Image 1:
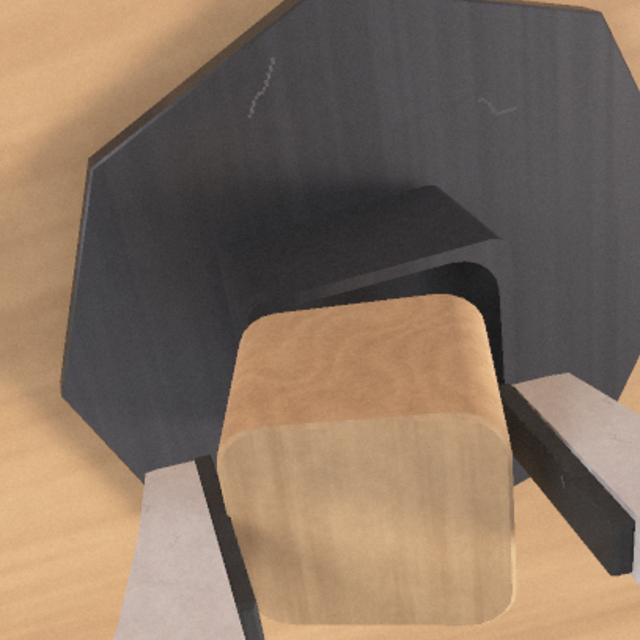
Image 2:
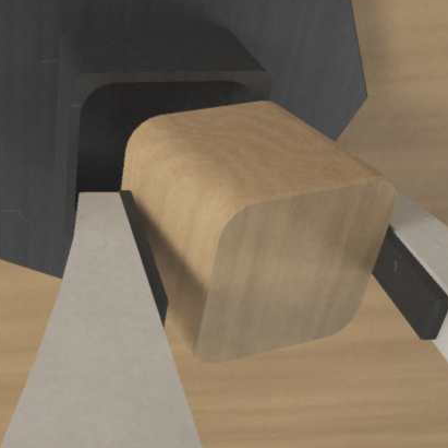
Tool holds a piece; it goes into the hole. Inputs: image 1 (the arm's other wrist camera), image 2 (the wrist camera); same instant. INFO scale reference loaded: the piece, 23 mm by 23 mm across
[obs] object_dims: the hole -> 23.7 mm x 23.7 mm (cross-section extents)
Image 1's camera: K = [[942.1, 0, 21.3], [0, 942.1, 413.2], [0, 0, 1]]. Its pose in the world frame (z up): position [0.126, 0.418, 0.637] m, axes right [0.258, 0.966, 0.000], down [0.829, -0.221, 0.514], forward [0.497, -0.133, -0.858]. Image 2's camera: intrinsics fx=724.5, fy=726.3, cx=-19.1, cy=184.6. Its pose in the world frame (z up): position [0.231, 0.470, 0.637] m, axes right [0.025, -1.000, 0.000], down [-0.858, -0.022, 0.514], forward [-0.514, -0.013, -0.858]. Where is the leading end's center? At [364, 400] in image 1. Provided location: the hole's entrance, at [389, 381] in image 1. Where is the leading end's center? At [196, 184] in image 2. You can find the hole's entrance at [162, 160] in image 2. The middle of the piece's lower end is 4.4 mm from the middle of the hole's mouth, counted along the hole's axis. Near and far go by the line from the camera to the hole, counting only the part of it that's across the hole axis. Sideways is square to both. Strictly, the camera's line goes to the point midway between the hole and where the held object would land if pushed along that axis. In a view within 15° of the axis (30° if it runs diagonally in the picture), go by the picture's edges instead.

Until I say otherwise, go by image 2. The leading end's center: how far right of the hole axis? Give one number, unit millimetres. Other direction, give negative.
2.8

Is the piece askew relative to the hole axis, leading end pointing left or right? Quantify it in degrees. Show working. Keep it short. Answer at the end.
Leading end at [196, 184]
20 mm back along its center line: [290, 272]
If it were straight, that would be at [241, 276]
The difference has a component of 47.0 px right
At about 9.33 px/mm, that's 47.0 / 9.33 = 5.0 mm
Its tail end leans asin(5.0 / 20) = 14° that way, so its leading end points left
=> Left, 14°

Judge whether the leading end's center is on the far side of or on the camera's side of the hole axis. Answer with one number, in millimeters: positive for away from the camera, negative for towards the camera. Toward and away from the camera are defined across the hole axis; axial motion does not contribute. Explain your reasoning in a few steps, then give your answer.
Image 2: leading end at [196, 184], hole at [162, 160]
Image 1: leading end at [364, 400], hole at [389, 381]
Let g be the gap along the axis, d the offset away from image 2's camera, and s the offset to the right in image 2
s ≈ 2.8 mm
In image 2 it looks 4.7 mm out along the axis: 0.53 g + 0.85 d - 0.02 s = 4.7
In image 1 it looks 0.4 mm out along the axis: 0.58 g - 0.81 d + 0.09 s = 0.4
Solving: g = 4.3 mm, d = 2.9 mm
=> 2.9

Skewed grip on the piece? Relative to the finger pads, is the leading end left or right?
Left

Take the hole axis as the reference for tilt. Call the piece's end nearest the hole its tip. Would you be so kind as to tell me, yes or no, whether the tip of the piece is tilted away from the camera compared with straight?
No

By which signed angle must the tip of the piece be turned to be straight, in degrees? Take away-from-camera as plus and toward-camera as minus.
+9°

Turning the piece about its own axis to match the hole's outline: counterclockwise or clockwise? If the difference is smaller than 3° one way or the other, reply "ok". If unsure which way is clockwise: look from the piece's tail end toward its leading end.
ok
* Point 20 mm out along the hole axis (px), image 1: [464, 489]
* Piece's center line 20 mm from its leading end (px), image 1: [365, 527]
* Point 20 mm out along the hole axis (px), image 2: [199, 244]
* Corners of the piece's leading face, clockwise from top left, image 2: [128, 118], [287, 95], [253, 239], [110, 267]
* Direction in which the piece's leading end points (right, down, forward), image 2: [-0.29, -0.50, 0.82]
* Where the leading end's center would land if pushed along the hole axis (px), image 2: [188, 168]
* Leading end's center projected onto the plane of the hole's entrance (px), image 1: [351, 380]

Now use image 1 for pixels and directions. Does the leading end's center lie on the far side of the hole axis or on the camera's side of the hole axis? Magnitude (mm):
Camera's side, 2.5 mm

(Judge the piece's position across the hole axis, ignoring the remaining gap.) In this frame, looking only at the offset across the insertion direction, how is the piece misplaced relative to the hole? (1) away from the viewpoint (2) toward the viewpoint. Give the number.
2
